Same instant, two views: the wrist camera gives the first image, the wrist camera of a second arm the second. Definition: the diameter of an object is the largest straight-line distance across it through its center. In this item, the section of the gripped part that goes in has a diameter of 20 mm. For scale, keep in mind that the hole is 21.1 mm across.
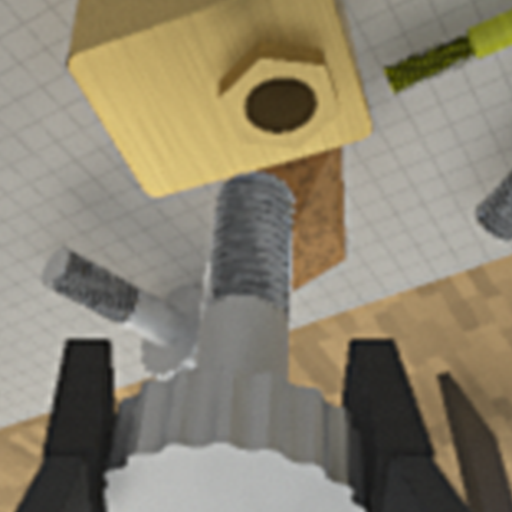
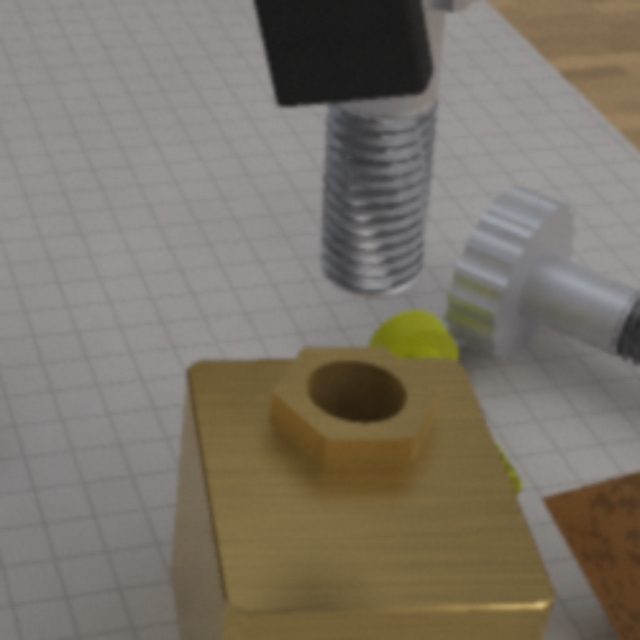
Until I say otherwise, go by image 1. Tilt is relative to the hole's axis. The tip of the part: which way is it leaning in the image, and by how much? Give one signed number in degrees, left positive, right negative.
-6°
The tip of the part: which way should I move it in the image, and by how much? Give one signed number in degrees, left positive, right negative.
6°
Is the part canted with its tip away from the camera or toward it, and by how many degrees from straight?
Tip away from the camera, 4°
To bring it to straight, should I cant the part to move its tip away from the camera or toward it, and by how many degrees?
Tip toward the camera, 4°
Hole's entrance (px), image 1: (280, 106)
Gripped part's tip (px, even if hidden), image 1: (254, 198)
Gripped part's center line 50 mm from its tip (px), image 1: (241, 359)
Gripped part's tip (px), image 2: (370, 267)
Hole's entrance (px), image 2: (356, 391)
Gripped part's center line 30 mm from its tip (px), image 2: (379, 138)
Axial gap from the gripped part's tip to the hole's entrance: 37 mm
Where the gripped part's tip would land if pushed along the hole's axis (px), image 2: (348, 417)
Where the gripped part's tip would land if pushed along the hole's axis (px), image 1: (248, 106)
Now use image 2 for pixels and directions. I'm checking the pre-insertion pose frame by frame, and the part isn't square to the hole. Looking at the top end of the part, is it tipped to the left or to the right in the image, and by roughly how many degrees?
To the left, about 4°
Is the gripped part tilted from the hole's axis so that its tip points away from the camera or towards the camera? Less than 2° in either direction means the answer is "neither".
Away
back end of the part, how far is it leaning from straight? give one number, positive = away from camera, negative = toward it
-6°
